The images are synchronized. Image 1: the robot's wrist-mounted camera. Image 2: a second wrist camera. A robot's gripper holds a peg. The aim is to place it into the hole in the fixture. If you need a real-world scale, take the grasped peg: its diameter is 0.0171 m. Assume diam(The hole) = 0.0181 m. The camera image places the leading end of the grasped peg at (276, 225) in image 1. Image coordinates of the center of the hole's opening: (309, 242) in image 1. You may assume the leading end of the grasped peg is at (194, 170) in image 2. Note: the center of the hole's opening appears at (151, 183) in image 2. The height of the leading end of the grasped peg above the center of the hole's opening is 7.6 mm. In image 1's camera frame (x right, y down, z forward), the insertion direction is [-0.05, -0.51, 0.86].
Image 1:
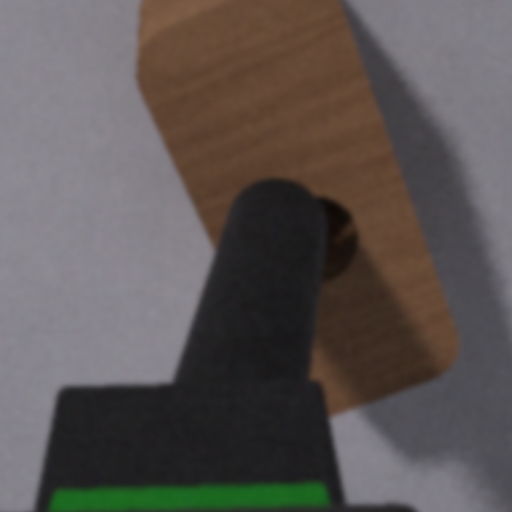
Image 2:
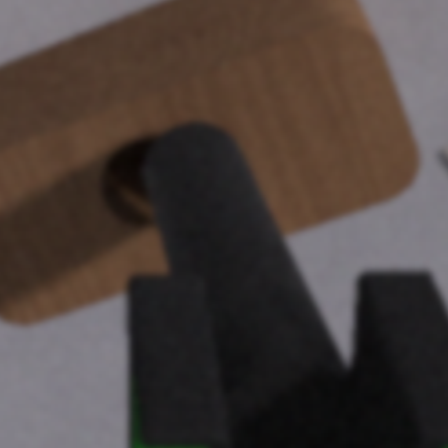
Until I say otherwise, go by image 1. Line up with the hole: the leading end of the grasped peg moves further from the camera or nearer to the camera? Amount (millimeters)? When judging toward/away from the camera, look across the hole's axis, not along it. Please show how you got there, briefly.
Image 1: tip at (276, 225), hole at (309, 242)
Image 2: tip at (194, 170), hole at (151, 183)
Let g be the gap along the axis, d the offset away from image 1's camera, and s the offset to the right in image 1
s ≈ -4.7 mm
In image 1 it looks -4.3 mm out along the axis: 0.44 g + 0.9 d + 0.02 s = -4.3
In image 2 it looks 7.6 mm across the axis (right is positive): -0.99 d + 0.15 s = 7.6
Solving: g = 7.6 mm, d = -8.4 mm
Answer: 8.4 mm further

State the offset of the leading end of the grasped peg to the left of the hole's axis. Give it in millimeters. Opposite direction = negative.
+4.7

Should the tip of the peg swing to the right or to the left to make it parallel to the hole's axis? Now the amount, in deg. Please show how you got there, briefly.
Tip at (276, 225)
50 mm back along its center line: (244, 373)
If it were straight, that would be at (313, 385)
The difference has a component of 63.4 px to the left
At about 7.71 px/mm, that's 63.4 / 7.71 = 8.2 mm
Its tail end leans asin(8.2 / 50) = 9° that way, so its tip points to the right
Answer: 9° left

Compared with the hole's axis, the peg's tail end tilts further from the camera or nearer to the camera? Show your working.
Tip at (276, 225)
50 mm back along its center line: (244, 373)
If it were straight, that would be at (313, 385)
The difference has a component of 24.7 px nearer to the camera
At about 6.47 px/mm, that's 24.7 / 6.47 = 3.8 mm
Its tail end leans asin(3.8 / 50) = 4° that way, so its tip points further from the camera
Answer: nearer
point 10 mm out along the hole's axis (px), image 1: (316, 267)
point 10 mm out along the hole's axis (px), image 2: (154, 212)
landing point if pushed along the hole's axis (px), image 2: (191, 149)
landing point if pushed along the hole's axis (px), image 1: (272, 207)
